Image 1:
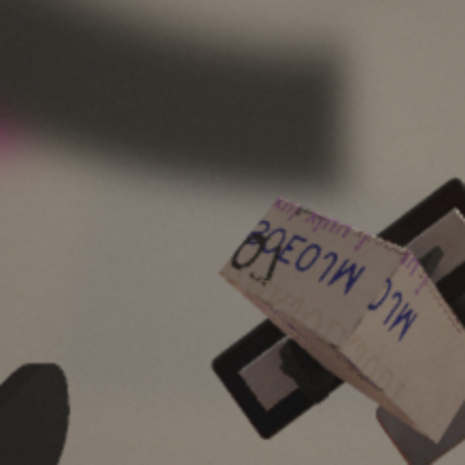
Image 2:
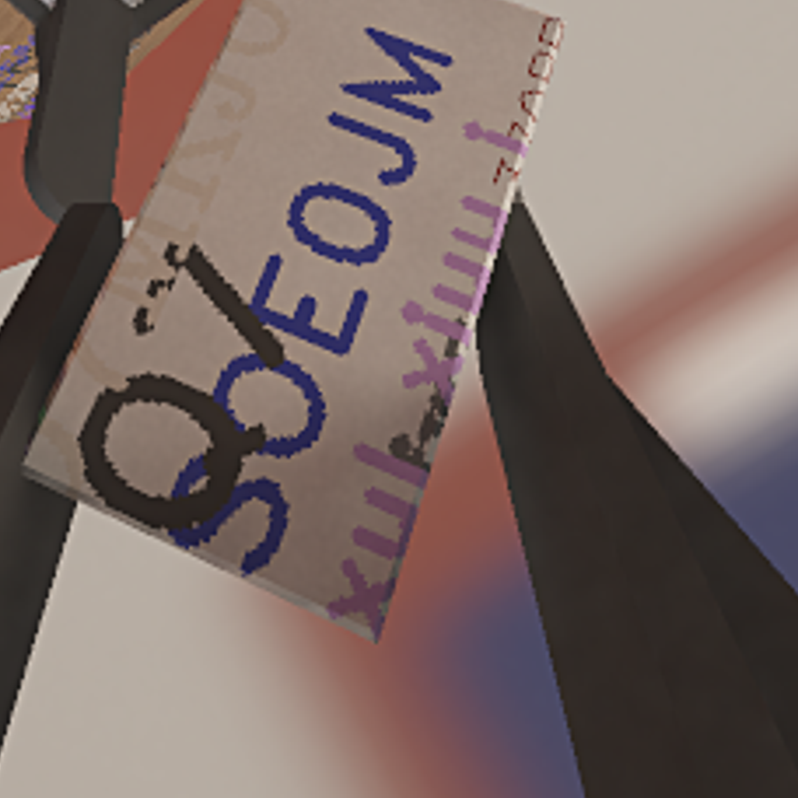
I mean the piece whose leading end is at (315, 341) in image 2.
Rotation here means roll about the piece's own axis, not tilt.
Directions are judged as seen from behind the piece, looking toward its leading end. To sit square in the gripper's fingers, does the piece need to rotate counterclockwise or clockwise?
Counterclockwise

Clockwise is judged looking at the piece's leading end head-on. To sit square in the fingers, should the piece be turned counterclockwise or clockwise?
Clockwise

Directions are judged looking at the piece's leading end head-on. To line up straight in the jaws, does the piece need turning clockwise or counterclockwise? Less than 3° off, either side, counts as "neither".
Clockwise

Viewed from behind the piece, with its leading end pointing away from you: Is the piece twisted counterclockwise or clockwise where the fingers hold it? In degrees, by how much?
Clockwise, 22°
